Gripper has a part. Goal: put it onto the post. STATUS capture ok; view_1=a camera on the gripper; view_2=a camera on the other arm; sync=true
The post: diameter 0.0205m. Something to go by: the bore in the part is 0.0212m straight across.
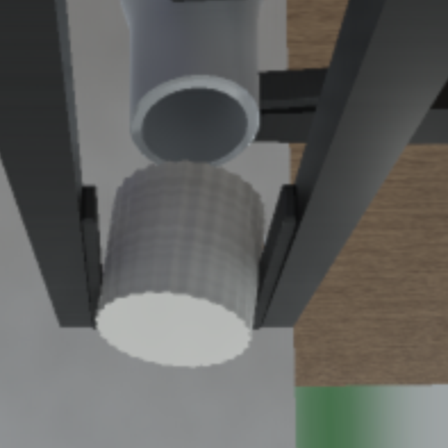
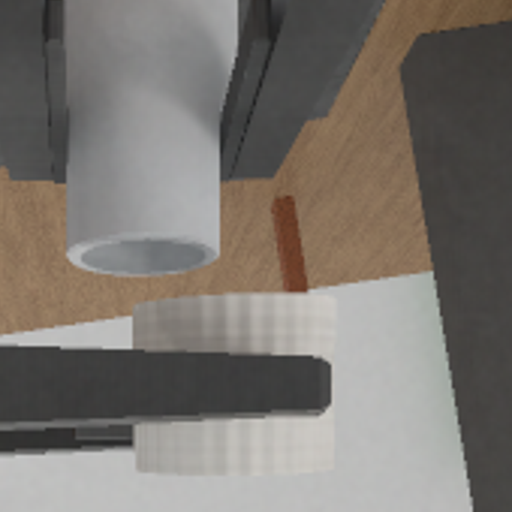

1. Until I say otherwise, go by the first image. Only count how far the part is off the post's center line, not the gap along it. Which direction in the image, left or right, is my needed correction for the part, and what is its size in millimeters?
Right, 0.9 mm
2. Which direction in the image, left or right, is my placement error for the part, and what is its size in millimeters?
Left, 0.9 mm
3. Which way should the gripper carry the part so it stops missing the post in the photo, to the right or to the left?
It should carry it to the right.
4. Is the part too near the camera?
No
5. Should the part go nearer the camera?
Yes
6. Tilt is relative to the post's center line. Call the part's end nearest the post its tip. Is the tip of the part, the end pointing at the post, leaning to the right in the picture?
Yes
